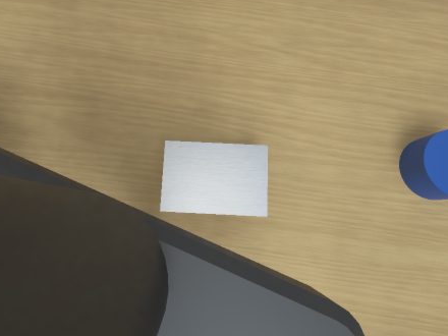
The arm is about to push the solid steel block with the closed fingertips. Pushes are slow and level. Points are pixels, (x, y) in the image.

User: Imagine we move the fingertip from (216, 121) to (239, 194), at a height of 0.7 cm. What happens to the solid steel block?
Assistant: It slides, and turns clockwise by about 45° (seen from above).
